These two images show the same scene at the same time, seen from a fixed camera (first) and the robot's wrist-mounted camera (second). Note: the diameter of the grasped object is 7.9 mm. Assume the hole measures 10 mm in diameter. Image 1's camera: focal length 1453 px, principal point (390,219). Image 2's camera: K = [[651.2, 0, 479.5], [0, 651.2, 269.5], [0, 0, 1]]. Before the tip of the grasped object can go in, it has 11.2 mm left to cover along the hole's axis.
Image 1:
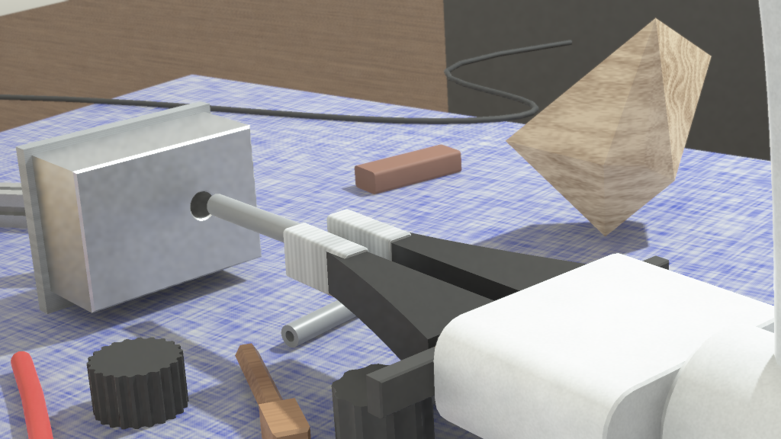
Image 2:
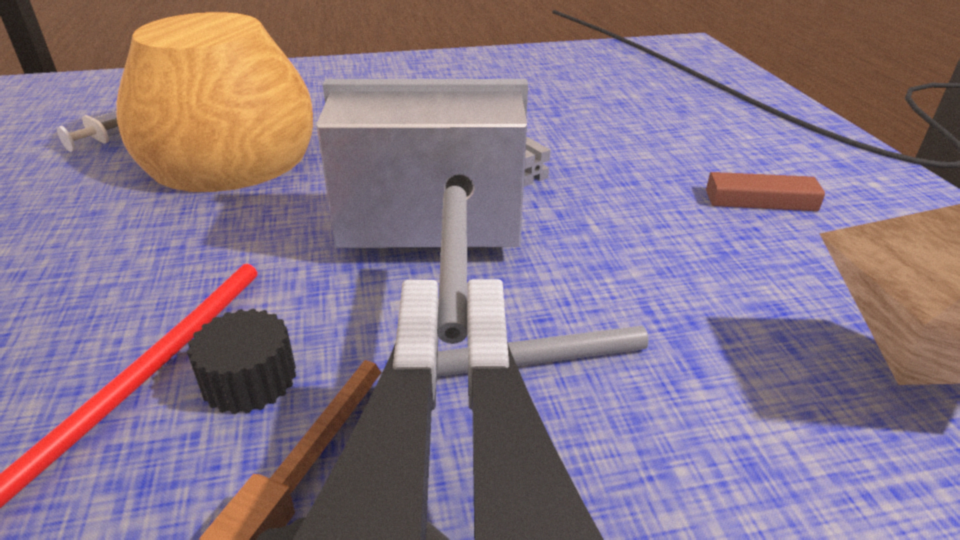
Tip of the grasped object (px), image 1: (216,204)
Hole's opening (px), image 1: (203,205)
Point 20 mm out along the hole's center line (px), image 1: (234,217)
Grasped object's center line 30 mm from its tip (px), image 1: (266,223)
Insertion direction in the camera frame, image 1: [-0.65, -0.22, 0.73]
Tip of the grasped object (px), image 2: (454,196)
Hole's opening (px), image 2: (459,187)
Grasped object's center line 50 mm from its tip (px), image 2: (453,284)
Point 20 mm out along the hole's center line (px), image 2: (458,217)
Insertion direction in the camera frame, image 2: [-0.02, -0.59, 0.80]
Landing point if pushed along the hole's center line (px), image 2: (455,180)
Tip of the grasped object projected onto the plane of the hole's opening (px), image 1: (198,198)
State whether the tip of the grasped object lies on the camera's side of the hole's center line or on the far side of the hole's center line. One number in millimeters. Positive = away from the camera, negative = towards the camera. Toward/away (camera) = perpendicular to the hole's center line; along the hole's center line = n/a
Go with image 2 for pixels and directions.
-3.1
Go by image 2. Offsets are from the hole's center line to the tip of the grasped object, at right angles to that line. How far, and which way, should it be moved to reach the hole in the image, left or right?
1.5 mm right
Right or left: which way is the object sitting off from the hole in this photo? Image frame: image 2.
left
